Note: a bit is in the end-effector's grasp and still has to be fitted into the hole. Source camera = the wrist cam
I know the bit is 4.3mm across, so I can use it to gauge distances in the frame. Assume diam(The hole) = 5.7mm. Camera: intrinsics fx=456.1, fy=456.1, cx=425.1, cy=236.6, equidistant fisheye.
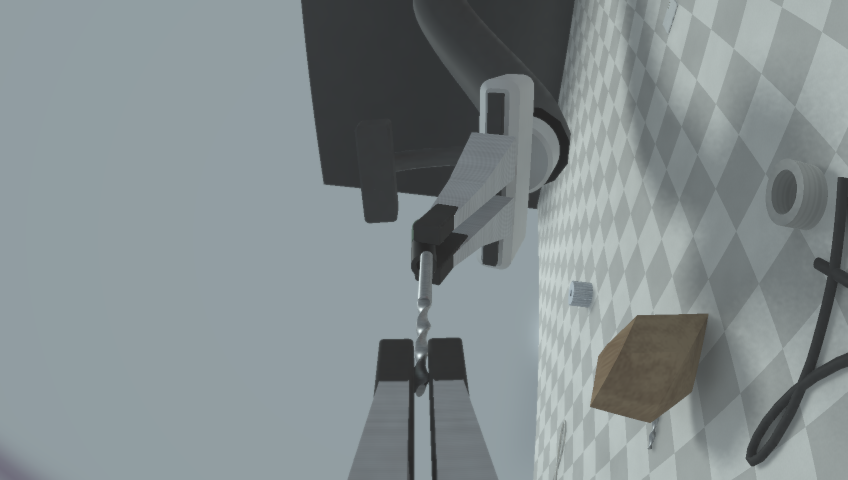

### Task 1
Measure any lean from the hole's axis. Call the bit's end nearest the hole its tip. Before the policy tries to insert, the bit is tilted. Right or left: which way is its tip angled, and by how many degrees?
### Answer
Right, 2 degrees
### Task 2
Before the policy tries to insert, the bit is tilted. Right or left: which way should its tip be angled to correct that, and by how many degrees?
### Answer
Left, 2 degrees
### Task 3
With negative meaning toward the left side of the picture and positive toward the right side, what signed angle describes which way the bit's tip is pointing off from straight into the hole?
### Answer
+2°
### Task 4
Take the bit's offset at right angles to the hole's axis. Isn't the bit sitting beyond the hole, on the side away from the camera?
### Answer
No
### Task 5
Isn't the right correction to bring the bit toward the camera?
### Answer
No
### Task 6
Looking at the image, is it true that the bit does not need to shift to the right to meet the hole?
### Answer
Yes
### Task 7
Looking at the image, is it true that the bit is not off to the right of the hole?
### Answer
No
